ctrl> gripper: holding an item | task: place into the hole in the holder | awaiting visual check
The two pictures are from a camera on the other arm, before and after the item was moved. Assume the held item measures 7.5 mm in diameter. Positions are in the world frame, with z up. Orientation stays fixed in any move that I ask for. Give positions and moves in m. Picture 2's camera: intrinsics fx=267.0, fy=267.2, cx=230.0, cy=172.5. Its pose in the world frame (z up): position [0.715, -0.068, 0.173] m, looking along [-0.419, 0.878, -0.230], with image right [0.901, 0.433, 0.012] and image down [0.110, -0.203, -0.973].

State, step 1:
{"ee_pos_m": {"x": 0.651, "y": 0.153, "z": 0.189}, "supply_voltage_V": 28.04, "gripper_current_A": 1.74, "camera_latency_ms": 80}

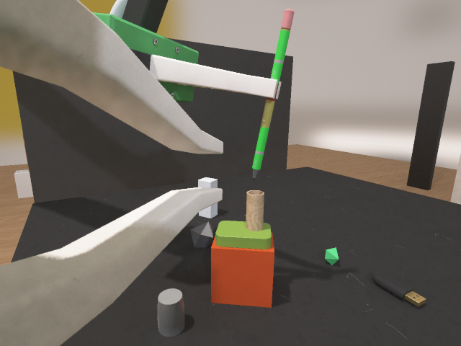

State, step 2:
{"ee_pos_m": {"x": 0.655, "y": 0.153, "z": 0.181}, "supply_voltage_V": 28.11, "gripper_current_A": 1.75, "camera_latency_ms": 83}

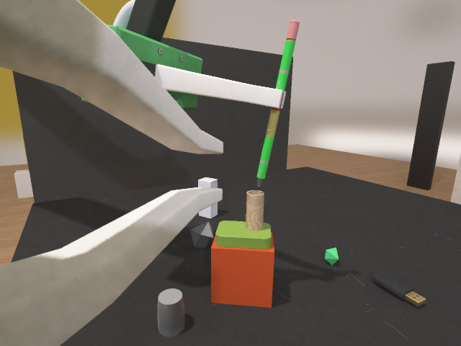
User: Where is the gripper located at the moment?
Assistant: {"x": 0.655, "y": 0.153, "z": 0.181}
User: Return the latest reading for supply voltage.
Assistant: 28.11 V
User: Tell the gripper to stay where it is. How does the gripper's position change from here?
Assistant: {"x": 0.000, "y": 0.000, "z": 0.000}
